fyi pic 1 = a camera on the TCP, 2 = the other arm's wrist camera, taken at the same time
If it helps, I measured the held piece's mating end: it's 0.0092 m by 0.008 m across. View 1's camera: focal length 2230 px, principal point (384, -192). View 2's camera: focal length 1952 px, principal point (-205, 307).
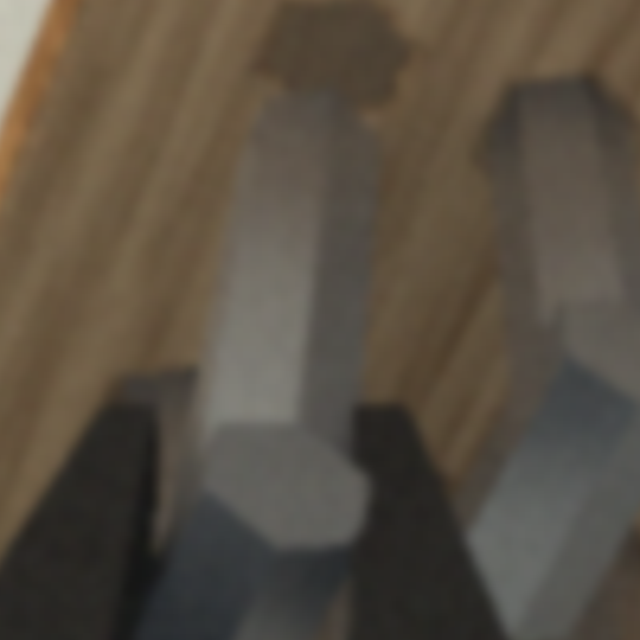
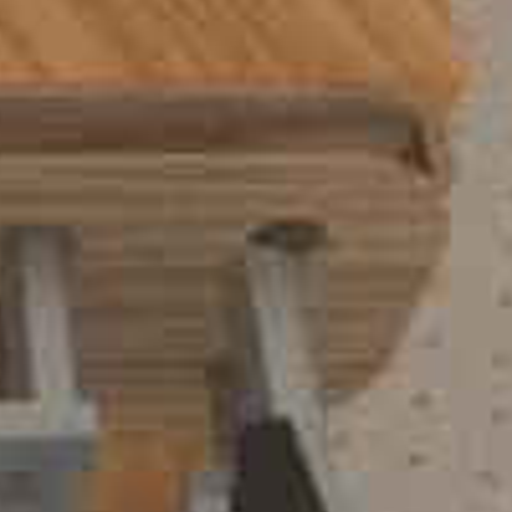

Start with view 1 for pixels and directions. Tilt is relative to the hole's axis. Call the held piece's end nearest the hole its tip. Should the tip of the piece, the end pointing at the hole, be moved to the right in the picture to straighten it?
No
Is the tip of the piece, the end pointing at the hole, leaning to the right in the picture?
Yes
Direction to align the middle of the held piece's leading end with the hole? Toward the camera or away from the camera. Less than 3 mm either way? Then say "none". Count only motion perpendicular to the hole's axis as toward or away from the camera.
toward
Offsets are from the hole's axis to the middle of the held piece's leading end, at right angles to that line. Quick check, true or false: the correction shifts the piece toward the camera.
True
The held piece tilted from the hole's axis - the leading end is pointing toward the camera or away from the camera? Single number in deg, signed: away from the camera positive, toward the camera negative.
1
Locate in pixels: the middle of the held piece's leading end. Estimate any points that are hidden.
(311, 142)
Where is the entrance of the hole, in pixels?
(339, 67)
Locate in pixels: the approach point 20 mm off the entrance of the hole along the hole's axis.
(333, 246)
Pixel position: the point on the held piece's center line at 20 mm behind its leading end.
(285, 328)
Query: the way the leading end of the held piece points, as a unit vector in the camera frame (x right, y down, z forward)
[0.04, -0.38, 0.92]
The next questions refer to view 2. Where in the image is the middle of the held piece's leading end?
(255, 263)
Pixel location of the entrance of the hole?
(286, 245)
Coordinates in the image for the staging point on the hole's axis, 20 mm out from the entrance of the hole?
(312, 382)
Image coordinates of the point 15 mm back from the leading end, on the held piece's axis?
(274, 362)
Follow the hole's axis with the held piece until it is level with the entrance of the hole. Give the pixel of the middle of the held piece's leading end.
(252, 245)
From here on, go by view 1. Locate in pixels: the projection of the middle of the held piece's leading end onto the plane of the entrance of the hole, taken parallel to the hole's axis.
(312, 120)
